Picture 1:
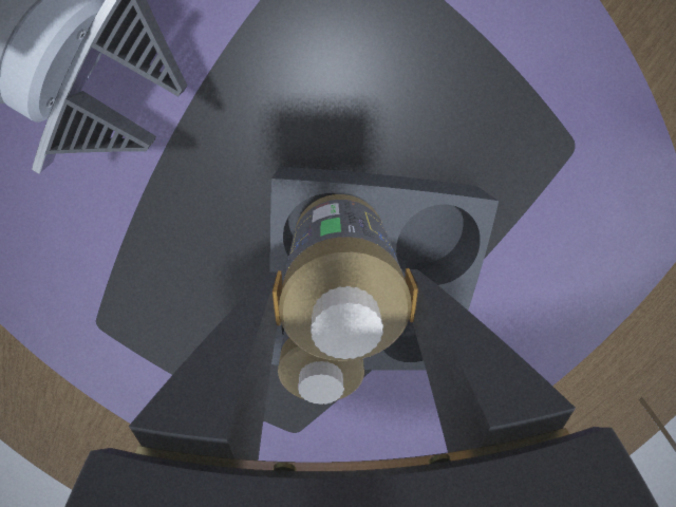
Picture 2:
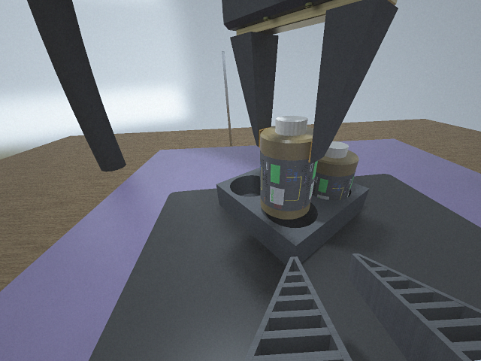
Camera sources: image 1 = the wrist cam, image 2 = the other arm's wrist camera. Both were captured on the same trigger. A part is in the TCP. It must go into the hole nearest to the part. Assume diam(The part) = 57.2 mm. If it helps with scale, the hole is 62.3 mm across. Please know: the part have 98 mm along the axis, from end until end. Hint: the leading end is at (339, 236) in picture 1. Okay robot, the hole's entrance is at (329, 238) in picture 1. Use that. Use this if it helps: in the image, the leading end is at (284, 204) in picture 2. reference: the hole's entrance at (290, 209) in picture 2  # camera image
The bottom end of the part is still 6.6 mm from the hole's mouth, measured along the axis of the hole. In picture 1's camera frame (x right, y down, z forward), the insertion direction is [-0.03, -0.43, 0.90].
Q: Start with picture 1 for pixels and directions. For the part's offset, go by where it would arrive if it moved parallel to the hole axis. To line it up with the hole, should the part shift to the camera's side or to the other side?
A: the other side
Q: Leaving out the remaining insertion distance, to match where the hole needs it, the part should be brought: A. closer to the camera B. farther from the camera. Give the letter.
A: B
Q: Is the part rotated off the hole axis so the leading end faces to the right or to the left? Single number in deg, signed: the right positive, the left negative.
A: 0
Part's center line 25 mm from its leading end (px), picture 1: (340, 253)
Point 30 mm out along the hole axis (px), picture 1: (329, 258)
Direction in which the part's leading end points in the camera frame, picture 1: [-0.03, -0.43, 0.90]
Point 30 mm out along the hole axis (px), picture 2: (292, 188)
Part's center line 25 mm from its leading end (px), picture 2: (285, 186)
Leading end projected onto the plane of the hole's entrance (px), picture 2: (283, 208)
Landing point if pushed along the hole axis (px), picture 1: (339, 232)
